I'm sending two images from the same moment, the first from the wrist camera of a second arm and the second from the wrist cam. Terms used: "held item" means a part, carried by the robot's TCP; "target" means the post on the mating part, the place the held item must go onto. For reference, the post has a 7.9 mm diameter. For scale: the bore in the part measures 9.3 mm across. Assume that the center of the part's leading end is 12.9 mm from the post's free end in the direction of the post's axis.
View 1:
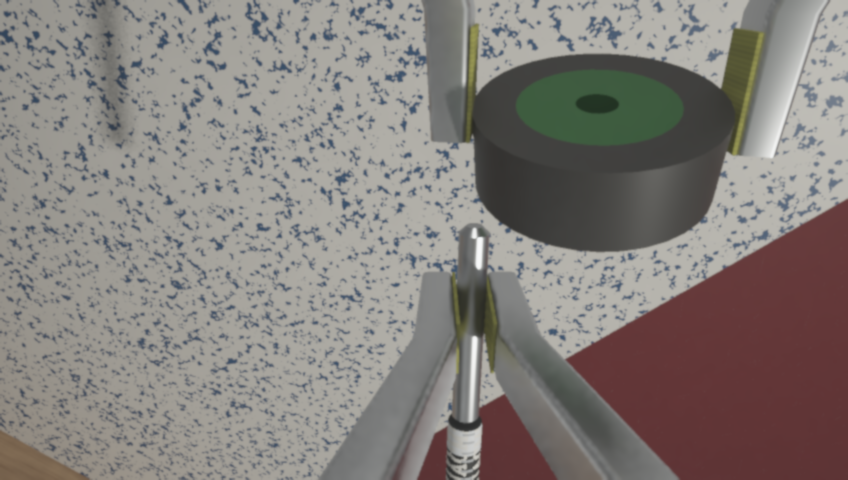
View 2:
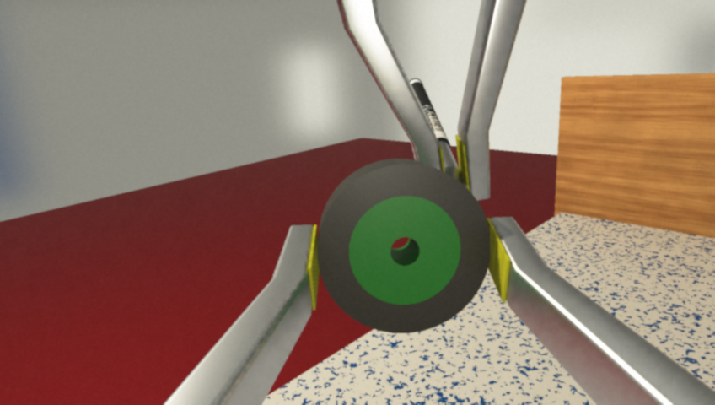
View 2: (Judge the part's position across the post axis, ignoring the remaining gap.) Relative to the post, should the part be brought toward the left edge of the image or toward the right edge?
It should be brought toward the right edge.

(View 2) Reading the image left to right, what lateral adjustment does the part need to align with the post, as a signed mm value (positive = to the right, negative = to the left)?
+26.5 mm

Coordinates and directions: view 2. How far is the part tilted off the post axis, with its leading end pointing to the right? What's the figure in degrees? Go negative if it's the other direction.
-8

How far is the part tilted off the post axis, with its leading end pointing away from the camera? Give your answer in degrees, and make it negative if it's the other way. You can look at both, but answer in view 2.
18

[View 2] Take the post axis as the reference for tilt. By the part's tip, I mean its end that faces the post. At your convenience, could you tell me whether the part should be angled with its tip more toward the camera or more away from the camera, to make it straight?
Toward
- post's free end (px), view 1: (474, 225)
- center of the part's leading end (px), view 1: (588, 179)
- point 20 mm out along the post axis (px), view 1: (478, 147)
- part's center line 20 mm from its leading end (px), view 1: (597, 103)
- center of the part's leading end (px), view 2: (396, 235)
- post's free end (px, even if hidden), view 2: (465, 209)
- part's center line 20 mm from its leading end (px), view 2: (405, 251)
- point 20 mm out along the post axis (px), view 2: (477, 239)
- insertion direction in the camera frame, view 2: [-0.01, -0.49, 0.87]
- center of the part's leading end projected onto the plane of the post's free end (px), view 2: (393, 217)
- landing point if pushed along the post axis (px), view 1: (582, 229)
